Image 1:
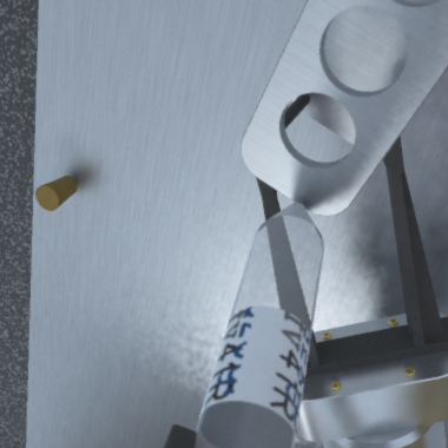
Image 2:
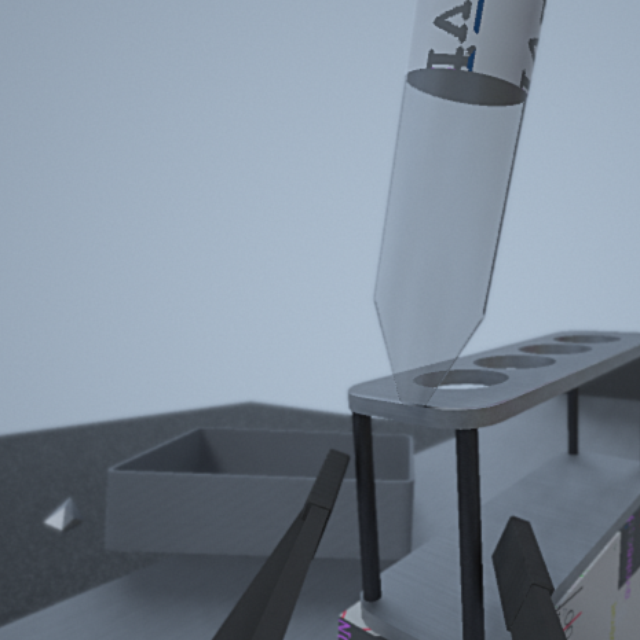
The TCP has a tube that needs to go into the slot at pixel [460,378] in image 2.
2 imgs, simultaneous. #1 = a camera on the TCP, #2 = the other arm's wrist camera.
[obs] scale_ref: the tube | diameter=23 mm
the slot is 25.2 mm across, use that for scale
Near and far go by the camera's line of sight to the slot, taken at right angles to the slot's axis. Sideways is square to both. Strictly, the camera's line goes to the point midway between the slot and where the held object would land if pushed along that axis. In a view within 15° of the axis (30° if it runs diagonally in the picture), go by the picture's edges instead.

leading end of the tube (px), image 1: [296, 209]
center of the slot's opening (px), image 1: [316, 131]
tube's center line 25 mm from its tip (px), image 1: [286, 253]
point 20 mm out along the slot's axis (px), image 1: [294, 159]
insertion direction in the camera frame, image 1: [0.42, -0.58, 0.70]
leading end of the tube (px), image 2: [412, 402]
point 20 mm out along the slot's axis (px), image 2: [458, 302]
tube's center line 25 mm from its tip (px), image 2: [432, 286]
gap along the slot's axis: 0.8 mm
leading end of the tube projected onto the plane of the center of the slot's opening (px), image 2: [413, 405]
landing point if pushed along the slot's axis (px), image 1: [297, 208]
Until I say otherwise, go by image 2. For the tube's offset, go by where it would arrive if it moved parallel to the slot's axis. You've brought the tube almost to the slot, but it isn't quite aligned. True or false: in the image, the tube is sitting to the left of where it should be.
True
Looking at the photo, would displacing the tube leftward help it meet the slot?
No
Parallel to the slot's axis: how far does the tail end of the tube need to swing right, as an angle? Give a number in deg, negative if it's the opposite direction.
-12
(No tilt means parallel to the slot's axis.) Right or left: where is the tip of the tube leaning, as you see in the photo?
left
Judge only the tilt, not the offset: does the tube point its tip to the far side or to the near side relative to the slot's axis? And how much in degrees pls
5° to the far side
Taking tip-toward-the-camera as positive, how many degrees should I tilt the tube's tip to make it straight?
5 degrees
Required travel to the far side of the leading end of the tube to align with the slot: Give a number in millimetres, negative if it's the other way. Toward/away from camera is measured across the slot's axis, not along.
27.4
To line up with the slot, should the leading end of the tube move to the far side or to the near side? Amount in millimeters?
27.4 mm to the far side
